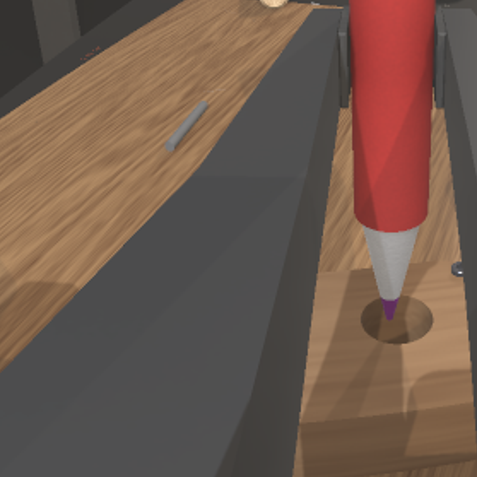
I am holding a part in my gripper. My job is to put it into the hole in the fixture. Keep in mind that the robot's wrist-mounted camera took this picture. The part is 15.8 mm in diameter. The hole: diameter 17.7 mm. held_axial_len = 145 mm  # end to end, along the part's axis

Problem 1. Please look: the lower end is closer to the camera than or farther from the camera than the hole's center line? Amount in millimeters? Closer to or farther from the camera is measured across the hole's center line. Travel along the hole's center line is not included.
Closer, 2.9 mm
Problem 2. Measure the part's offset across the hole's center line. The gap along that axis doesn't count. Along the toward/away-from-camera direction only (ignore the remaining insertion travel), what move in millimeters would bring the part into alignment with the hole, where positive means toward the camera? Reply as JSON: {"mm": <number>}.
{"mm": -2.9}
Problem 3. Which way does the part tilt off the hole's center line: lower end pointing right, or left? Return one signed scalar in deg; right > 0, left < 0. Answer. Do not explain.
0
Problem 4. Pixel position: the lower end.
(389, 318)
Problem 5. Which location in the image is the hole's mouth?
(397, 318)
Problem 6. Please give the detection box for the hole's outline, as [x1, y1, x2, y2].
[360, 294, 433, 344]
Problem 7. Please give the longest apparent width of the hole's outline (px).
72 px
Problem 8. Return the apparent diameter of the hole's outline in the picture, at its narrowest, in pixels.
49 px
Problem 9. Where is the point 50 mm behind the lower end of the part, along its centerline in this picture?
(391, 135)
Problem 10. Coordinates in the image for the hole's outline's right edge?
(433, 318)
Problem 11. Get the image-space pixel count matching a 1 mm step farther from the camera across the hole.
2.8
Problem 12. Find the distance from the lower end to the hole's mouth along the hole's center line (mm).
3.0 mm
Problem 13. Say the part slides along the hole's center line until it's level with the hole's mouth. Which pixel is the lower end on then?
(389, 326)
